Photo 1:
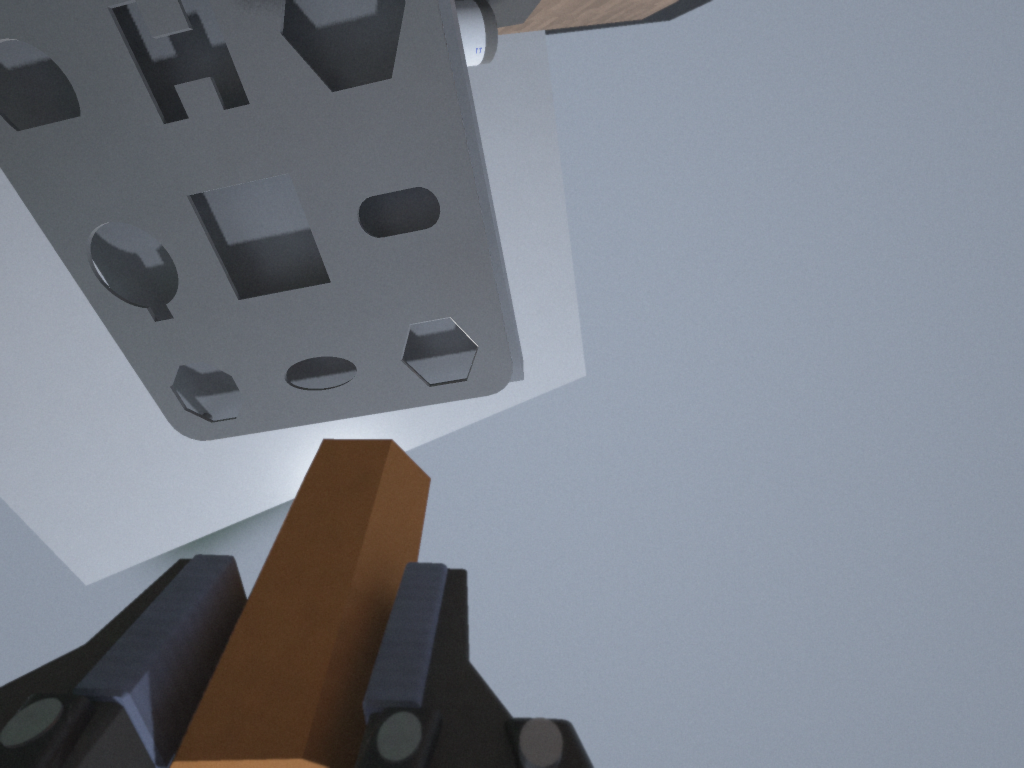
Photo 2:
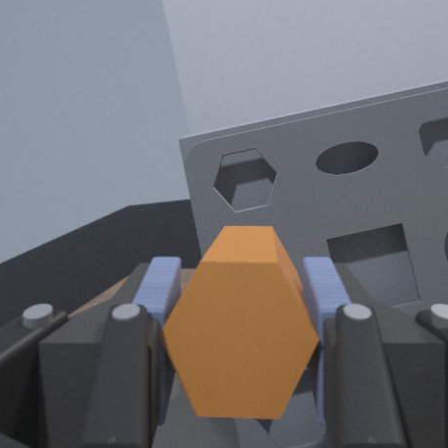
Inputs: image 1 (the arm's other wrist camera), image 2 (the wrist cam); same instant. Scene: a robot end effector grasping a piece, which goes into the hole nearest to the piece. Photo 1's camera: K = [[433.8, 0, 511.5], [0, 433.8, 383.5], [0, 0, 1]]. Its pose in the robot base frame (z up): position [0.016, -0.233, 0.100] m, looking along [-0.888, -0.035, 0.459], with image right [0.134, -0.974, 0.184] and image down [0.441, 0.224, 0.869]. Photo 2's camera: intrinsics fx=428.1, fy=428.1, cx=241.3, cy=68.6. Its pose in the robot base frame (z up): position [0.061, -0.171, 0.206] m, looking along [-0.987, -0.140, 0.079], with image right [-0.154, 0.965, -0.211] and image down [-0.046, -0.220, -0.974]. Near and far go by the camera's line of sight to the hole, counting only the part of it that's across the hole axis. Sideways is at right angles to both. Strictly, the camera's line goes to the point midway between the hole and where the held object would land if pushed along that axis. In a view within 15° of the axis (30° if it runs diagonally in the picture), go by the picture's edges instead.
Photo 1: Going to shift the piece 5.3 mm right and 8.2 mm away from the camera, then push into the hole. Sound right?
Not yet. Swing the piece's back end 5 deg left and 7 deg toward the camera, pivoting on its tip. Turn it 12 deg counterclockwise, as seen from its back end. Then make that move, and guide it straight in.

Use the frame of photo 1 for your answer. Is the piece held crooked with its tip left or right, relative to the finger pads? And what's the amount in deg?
Left, 3 deg
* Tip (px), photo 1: (367, 478)
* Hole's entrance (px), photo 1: (439, 353)
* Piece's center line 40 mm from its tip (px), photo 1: (304, 681)
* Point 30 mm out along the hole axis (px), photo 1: (426, 387)
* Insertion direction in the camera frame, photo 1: [0.00, -0.47, 0.88]
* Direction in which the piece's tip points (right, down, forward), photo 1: [-0.02, -0.60, 0.80]
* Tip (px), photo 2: (248, 270)
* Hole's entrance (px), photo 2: (245, 180)
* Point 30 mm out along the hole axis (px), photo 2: (244, 192)
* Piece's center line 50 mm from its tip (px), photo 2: (239, 332)
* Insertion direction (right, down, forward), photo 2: [0.02, 0.08, 1.00]
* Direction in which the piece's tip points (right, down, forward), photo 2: [0.05, 0.23, 0.97]
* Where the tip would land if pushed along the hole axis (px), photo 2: (248, 199)
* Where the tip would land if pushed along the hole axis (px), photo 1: (434, 331)
